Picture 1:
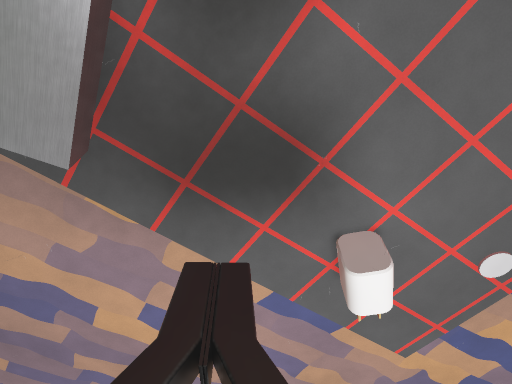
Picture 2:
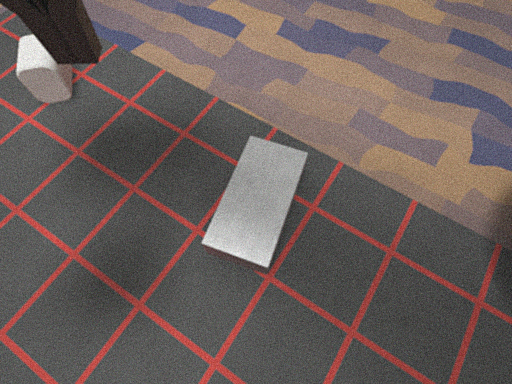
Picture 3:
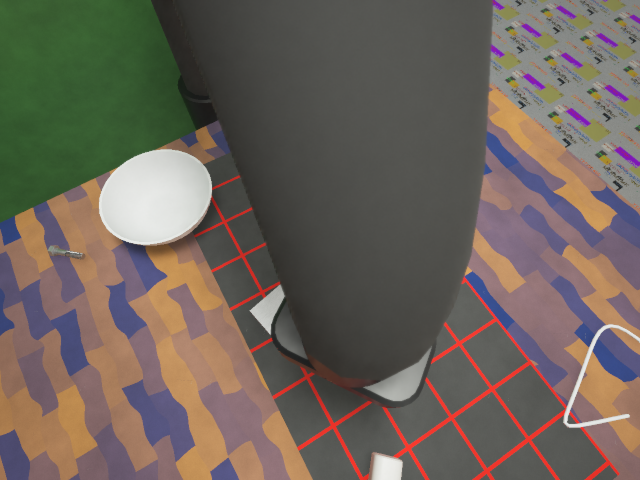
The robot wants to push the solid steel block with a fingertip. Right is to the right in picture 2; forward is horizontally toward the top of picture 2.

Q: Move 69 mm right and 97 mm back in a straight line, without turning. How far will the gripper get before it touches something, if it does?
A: All the way
